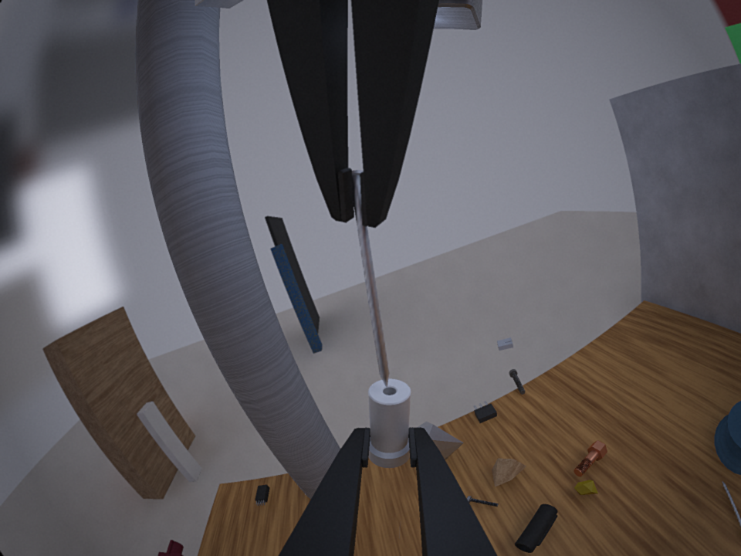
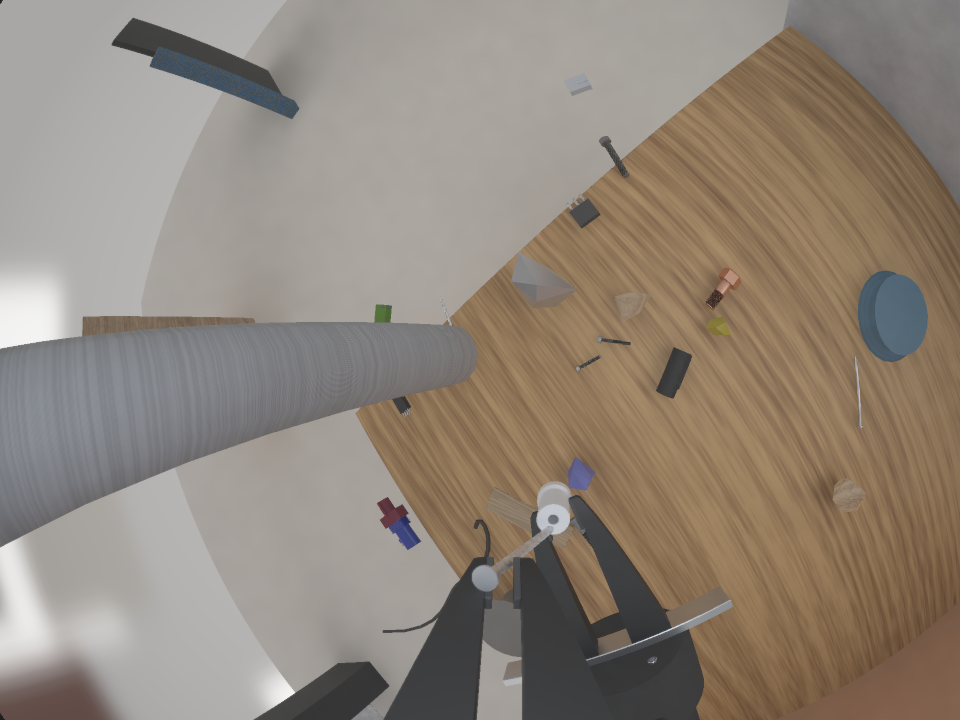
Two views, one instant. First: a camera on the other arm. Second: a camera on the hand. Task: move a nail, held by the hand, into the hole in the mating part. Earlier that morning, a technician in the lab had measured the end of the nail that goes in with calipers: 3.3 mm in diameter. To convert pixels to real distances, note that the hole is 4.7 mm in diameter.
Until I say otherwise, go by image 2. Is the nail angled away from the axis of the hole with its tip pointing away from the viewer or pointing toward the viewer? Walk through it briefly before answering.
Tip at (552, 527)
50 mm back along its center line: (513, 558)
If it were straight, that would be at (548, 585)
The difference has a component of 21.9 px toward the viewer
At about 2.7 px/mm, that's 21.9 / 2.7 = 8.1 mm
Its back end leans asin(8.1 / 50) = 9° that way, so its tip points away from the viewer
Final answer: away
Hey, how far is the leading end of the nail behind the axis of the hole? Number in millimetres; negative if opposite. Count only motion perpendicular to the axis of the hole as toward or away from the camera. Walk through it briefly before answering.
Image 2: tip at (552, 527), hole at (553, 520)
Image 1: tip at (386, 386), hole at (389, 390)
Let g be the gap along the axis, d the offset away from image 2's camera, and s the offset to the right in image 2
s ≈ 0.0 mm
In image 2 it looks 3.2 mm out along the axis: 0.36 g + 0.93 d = 3.2
In image 1 it looks 1.2 mm out along the axis: 0.79 g - 0.56 d - 0.27 s = 1.2
Solving: g = 3.1 mm, d = 2.2 mm
Final answer: 2.2
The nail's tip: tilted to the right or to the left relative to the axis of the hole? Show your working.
Tip at (552, 527)
50 mm back along its center line: (513, 558)
If it were straight, that would be at (548, 585)
The difference has a component of 37.1 px to the left
At about 3.24 px/mm, that's 37.1 / 3.24 = 11.5 mm
Its back end leans asin(11.5 / 50) = 13° that way, so its tip points to the right
Final answer: right
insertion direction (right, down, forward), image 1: [0.02, 0.96, 0.27]
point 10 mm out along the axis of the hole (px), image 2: (552, 528)
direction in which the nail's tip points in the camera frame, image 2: [0.41, 0.22, 0.89]
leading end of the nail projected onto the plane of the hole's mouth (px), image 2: (552, 524)
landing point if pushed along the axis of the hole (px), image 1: (386, 393)
